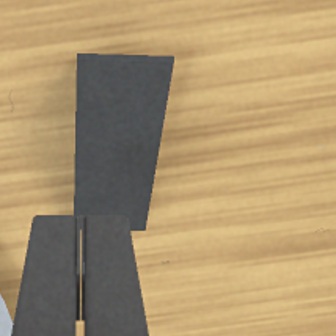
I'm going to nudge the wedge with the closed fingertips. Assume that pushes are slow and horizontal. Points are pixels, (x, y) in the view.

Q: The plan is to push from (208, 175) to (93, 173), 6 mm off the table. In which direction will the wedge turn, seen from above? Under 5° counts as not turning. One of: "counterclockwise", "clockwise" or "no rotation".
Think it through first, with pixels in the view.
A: In the view, it goes mostly left.
The center of mass is at (116, 126).
The push's line passes below the center of mass.
Pushing left, below the center of mass, turns it clockwise.
Answer: clockwise
